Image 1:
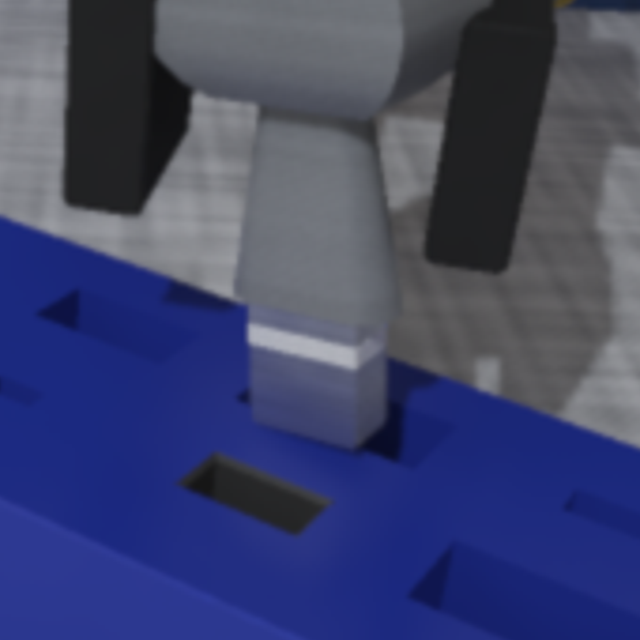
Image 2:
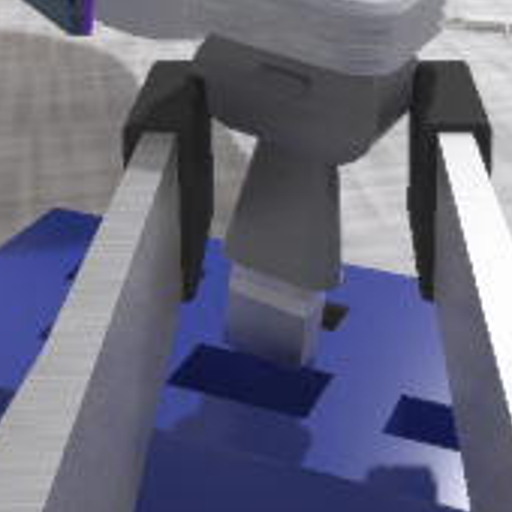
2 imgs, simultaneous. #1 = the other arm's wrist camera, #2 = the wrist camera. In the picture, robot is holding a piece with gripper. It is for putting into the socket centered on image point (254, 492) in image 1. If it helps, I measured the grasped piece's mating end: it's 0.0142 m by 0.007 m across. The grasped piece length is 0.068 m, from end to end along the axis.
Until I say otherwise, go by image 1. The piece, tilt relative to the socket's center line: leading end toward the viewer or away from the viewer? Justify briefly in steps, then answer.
If it were straight, the piece would be seen about 58° from end-on
It's seen about 62° from end-on
Its rear end leans 62 - 58 = 4° away from the viewer, so its leading end points toward the viewer
Answer: Toward
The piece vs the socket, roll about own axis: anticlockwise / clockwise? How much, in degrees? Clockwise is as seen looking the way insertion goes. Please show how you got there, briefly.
Across its leading end, its midline runs from [270, 411] to [367, 437]
Matched to the socket, that would run from [268, 412] to [368, 436]
So it's rolled about 3° clockwise
Answer: Clockwise, 3°
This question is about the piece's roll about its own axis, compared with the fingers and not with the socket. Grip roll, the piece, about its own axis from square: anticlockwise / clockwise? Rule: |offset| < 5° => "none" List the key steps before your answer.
Across its leading end, its midline runs from [270, 411] to [367, 437]
Square in the fingers, that would run from [261, 421] to [374, 427]
So it's rolled about 24° clockwise
Answer: Clockwise
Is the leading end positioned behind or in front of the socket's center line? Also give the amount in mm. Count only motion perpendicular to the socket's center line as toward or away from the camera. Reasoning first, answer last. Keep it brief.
Image 1: leading end at [317, 424], socket at [254, 492]
Image 2: leading end at [269, 347], socket at [302, 310]
Let g be the gap along the axis, d the offset away from image 1's camera, and s the offset to the right in image 1
s ≈ 6.2 mm
In image 1 it looks 9.0 mm out along the axis: 0.82 g + 0.57 d - 0.01 s = 9.0
In image 2 it looks -5.8 mm out along the axis: 0.86 g - 0.52 d - 0.02 s = -5.8
Solving: g = 1.6 mm, d = 13.6 mm
Answer: Behind, 13.6 mm
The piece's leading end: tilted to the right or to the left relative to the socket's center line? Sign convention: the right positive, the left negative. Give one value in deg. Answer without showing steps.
8
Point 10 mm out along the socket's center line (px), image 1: [263, 417]
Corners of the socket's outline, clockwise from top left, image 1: [182, 483], [217, 455], [326, 501], [294, 531]
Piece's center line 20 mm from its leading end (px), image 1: [316, 266]
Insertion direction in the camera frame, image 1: [-0.08, 0.83, 0.55]
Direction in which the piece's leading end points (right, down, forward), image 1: [0.05, 0.88, 0.48]
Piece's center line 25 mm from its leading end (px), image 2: [288, 214]
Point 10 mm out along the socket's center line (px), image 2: [301, 259]
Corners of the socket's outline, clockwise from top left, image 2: [273, 292], [347, 308], [332, 329], [256, 312]
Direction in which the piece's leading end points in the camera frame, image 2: [-0.14, 0.95, 0.30]
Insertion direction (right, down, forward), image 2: [0.00, 0.97, 0.24]
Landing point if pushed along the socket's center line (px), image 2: [269, 355]
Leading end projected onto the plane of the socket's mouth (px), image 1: [316, 435]
